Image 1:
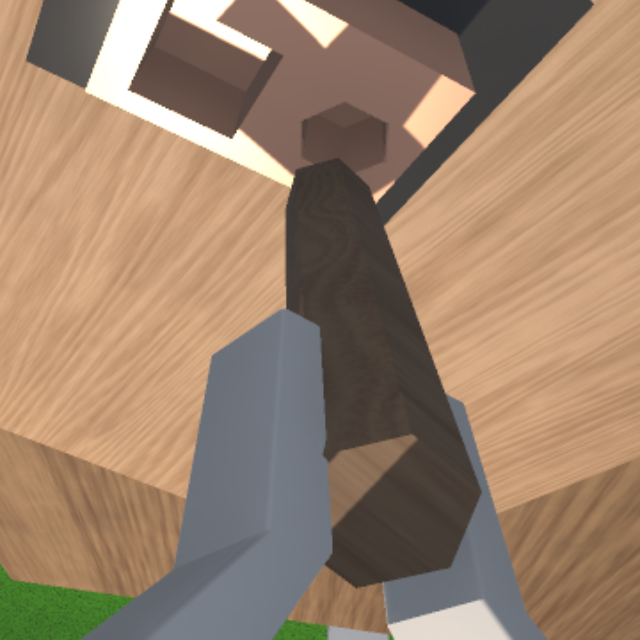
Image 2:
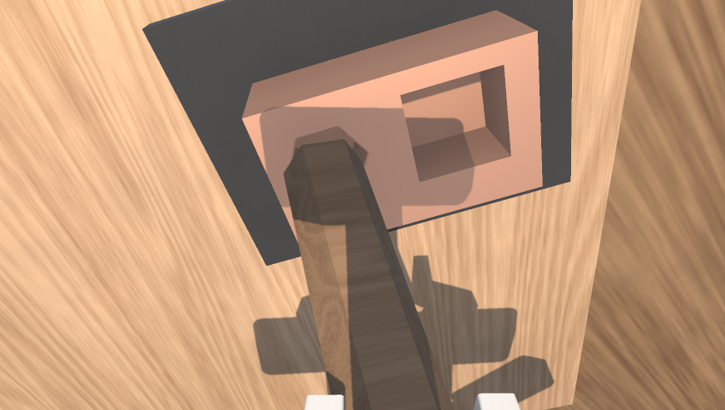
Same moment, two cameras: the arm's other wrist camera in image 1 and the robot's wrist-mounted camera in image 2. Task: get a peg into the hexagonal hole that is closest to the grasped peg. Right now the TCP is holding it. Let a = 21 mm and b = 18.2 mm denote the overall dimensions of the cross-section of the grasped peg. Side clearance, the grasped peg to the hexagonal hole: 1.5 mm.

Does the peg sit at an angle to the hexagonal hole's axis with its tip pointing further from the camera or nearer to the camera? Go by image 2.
Nearer

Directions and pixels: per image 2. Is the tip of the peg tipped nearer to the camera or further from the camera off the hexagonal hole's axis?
Nearer

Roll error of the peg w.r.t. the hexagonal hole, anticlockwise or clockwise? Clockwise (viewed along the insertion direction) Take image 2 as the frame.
Clockwise

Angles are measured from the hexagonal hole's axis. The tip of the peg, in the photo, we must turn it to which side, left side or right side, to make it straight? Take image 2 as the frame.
right

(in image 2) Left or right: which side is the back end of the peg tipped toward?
Right

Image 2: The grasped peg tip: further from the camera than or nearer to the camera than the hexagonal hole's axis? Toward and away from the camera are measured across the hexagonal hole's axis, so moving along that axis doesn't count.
Nearer

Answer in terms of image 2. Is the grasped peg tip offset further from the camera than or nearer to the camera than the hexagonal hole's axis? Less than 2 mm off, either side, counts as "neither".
Nearer

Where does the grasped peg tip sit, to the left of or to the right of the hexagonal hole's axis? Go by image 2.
Left
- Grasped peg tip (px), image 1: (327, 197)
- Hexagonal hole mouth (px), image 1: (343, 143)
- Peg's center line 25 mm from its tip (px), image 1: (336, 247)
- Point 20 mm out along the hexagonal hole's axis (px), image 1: (342, 197)
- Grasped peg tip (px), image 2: (323, 167)
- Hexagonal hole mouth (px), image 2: (328, 165)
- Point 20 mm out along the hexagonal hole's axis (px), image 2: (331, 201)
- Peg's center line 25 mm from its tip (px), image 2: (346, 245)
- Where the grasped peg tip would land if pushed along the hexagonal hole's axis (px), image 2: (321, 144)
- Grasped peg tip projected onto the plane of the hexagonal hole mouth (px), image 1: (329, 160)
